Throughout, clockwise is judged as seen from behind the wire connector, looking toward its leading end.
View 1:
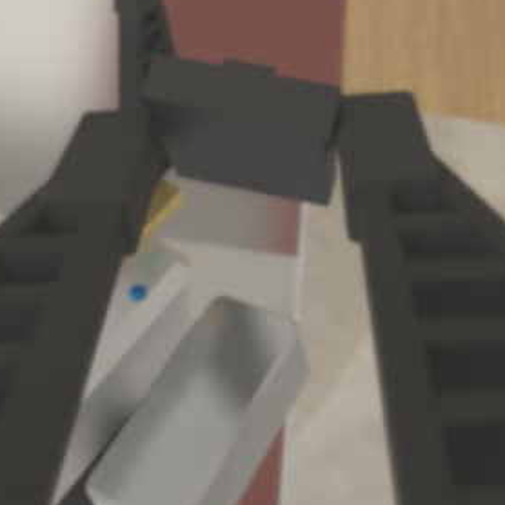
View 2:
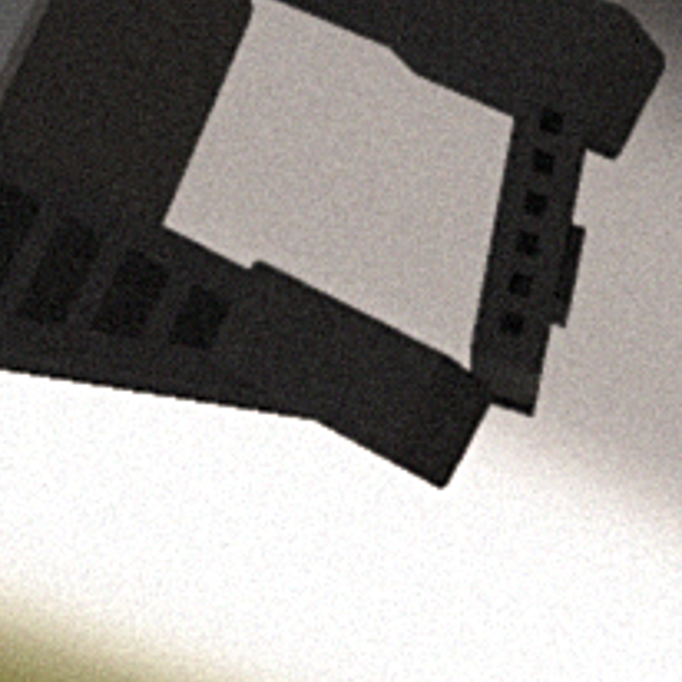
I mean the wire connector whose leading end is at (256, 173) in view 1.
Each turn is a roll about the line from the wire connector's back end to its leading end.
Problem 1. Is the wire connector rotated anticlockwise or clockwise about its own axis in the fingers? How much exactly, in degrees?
clockwise, 16°
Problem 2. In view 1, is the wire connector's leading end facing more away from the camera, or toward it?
away
